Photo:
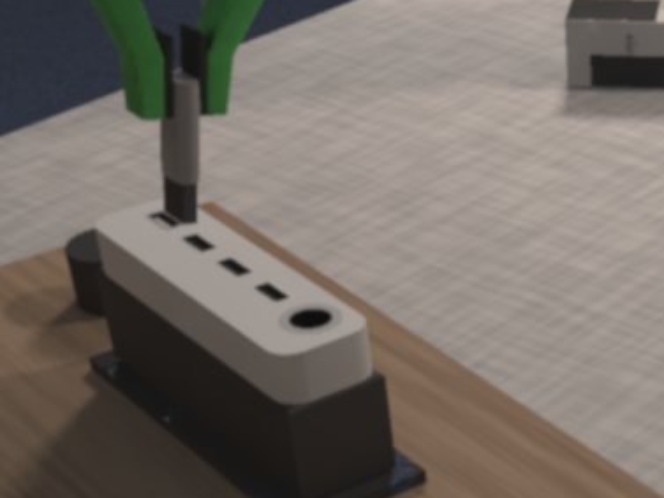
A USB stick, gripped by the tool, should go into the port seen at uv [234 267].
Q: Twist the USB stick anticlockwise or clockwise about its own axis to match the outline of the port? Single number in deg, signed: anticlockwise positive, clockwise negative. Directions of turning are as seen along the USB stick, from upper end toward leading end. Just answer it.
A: 0.0
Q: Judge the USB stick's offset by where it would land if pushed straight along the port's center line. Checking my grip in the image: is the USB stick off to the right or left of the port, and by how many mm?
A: Left, 12.5 mm
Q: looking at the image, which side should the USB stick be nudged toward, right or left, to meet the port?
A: right
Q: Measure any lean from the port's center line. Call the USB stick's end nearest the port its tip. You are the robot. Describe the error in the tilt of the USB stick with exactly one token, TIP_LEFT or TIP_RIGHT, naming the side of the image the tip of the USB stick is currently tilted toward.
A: TIP_LEFT
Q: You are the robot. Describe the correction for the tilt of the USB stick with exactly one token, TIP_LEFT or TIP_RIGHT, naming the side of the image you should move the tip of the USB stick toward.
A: TIP_RIGHT
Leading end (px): [180, 217]
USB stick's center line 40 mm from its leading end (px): [179, 79]
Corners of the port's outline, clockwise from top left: [216, 262], [231, 257], [252, 271], [237, 277]
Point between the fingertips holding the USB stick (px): [177, 111]
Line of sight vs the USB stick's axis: 70.2°
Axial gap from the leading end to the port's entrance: 16.1 mm
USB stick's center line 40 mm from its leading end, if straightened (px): [154, 83]
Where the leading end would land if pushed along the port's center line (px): [190, 268]
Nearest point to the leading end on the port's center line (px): [225, 216]
